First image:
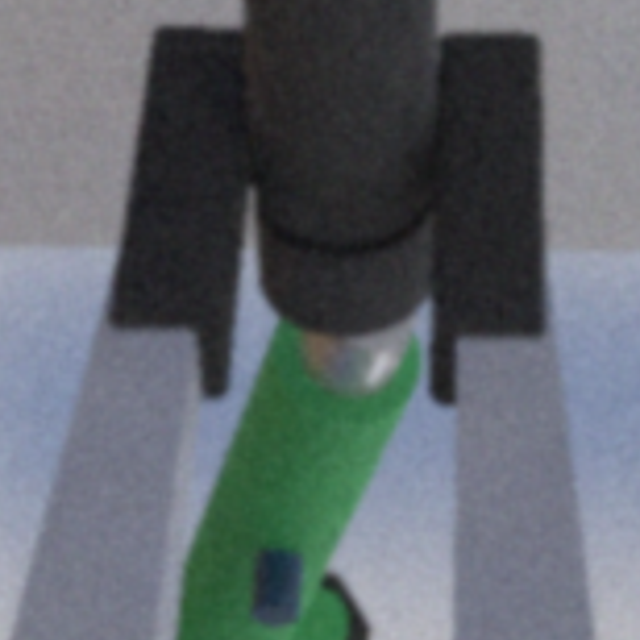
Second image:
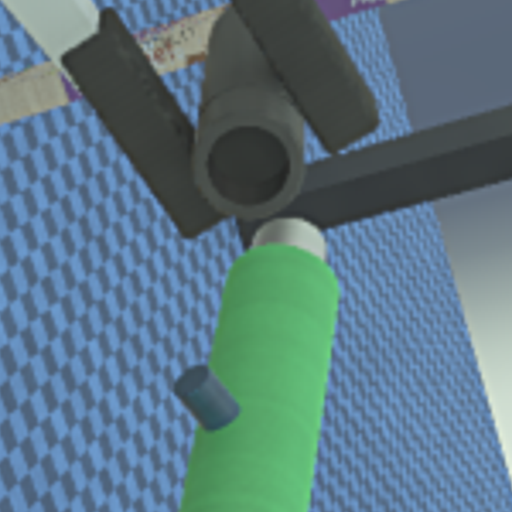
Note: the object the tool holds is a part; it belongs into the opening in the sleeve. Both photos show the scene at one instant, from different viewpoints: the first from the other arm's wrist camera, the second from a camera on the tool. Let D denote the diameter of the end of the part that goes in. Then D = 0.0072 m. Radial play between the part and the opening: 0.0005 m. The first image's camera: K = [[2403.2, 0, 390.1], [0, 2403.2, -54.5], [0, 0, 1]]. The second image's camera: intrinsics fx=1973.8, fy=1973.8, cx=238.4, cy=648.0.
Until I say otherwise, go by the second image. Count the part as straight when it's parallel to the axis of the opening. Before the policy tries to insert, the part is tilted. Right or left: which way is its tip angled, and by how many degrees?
Right, 5.3 degrees
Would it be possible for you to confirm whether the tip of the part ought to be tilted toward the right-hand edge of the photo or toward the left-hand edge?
It ought to be tilted toward the left-hand edge.
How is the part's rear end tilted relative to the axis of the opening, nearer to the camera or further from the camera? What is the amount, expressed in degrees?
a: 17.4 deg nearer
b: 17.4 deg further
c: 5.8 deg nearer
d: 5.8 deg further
b
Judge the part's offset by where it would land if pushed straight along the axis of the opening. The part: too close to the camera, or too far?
Too far
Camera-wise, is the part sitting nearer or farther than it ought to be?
farther
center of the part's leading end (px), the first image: x=368, y=305
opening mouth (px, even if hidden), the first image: x=346, y=276
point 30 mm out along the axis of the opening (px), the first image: x=352, y=569
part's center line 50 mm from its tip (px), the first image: x=234, y=608
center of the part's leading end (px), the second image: x=289, y=246
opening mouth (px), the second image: x=248, y=166
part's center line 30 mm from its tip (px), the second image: x=251, y=464
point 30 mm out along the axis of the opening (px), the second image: x=240, y=283
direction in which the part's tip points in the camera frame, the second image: [0.13, -0.76, 0.63]
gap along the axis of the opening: 9.2 mm
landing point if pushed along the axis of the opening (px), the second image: x=290, y=212
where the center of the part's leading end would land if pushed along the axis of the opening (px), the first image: x=366, y=208
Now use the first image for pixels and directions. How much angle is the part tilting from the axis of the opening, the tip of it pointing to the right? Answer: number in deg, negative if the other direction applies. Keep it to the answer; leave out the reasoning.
13.4
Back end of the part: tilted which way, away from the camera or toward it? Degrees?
Away from the camera, 12.4°
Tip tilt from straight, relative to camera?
12.4° toward the camera.
